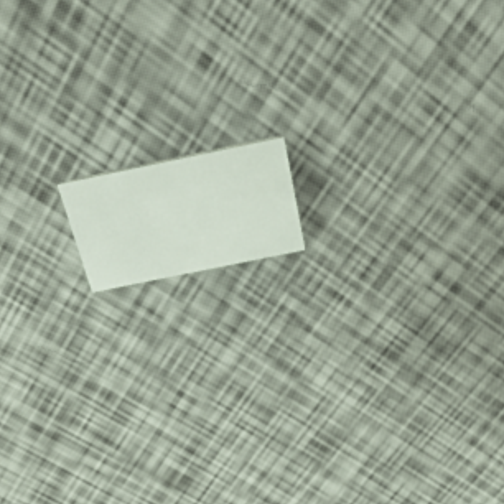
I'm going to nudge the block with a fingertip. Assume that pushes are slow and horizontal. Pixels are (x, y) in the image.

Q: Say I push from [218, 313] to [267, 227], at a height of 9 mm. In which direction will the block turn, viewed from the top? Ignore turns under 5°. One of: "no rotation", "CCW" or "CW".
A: CCW

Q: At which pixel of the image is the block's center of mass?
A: [188, 212]

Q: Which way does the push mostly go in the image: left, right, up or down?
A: up
